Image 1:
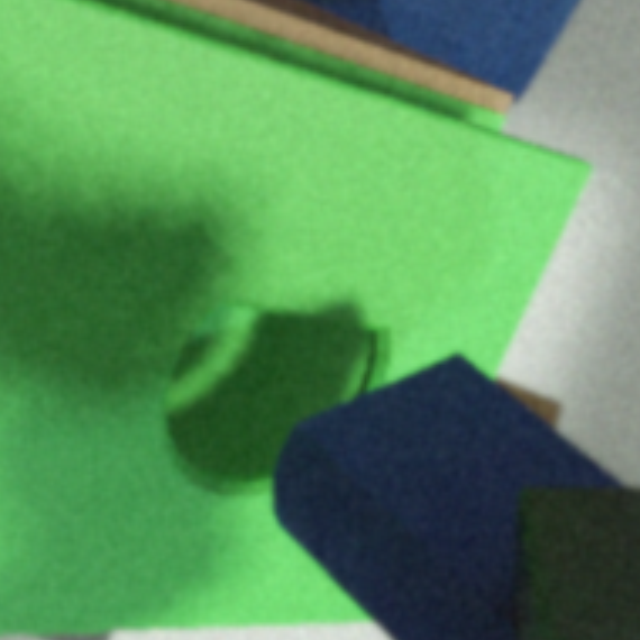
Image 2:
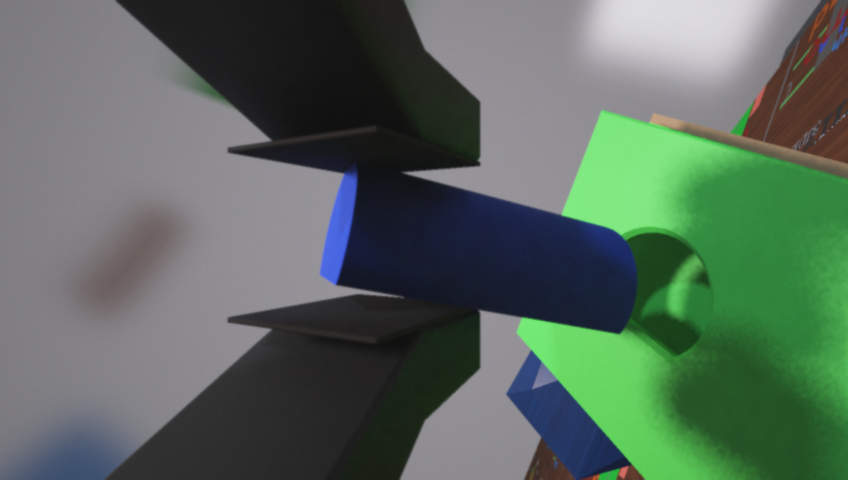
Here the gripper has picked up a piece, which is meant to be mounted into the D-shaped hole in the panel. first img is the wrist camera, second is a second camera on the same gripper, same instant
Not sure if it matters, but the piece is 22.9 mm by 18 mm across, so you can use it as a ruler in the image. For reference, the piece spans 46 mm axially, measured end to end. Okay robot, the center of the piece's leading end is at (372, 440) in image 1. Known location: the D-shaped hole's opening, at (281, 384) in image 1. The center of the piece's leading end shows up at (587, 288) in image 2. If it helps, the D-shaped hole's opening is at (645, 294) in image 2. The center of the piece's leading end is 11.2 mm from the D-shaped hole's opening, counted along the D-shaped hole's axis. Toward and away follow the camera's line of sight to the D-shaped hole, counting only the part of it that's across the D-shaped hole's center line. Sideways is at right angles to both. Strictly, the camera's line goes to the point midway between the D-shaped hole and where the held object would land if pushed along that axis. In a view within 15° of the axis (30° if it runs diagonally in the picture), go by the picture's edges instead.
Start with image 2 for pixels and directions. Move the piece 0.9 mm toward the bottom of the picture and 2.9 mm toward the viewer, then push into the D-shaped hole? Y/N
No. Swing the piece's back end 8° toward the bottom of the picture and 6° toward the viewer, pivoting on its leading end. Twist it 25° clockwise, as seen from its back end. Then make that move, and slide it straight in.
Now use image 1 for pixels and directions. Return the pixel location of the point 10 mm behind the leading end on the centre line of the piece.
(445, 506)
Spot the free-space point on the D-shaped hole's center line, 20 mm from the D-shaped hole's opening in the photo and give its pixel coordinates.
(400, 497)
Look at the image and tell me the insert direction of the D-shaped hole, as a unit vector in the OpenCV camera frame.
[-0.56, -0.46, 0.69]
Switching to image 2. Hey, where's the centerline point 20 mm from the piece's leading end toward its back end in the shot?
(489, 267)
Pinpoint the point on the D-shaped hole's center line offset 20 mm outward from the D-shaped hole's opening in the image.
(561, 292)
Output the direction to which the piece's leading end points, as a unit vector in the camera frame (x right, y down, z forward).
[0.93, 0.21, 0.32]
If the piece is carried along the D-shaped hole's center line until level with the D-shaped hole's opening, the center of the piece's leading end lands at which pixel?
(631, 289)
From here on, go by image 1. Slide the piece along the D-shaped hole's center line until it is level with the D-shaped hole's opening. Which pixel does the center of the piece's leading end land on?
(308, 381)
